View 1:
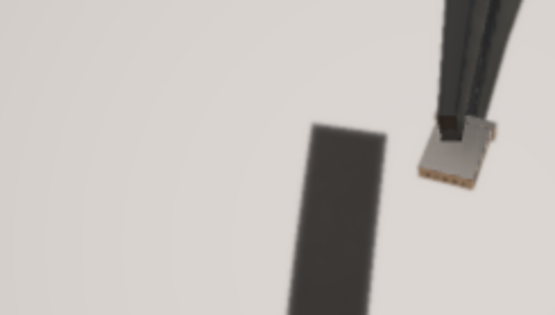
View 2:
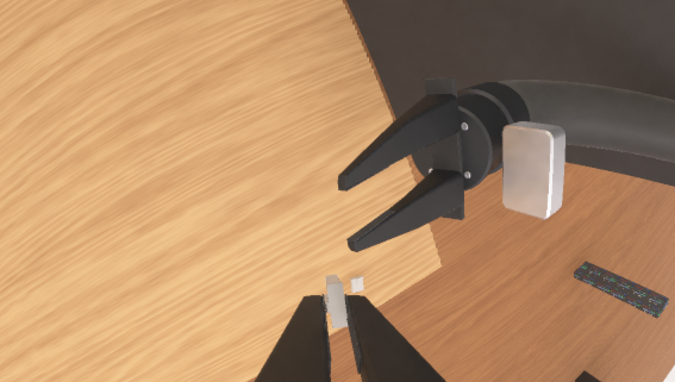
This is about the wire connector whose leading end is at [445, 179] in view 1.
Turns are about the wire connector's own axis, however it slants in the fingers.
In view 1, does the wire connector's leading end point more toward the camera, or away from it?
Toward
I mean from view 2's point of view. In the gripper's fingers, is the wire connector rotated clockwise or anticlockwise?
Anticlockwise
